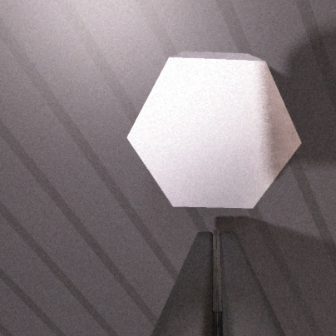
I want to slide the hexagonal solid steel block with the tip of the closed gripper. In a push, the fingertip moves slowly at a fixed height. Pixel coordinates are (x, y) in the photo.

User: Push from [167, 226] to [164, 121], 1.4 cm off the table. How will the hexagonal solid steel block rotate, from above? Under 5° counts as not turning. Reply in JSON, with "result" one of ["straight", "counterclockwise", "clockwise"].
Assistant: {"result": "clockwise"}
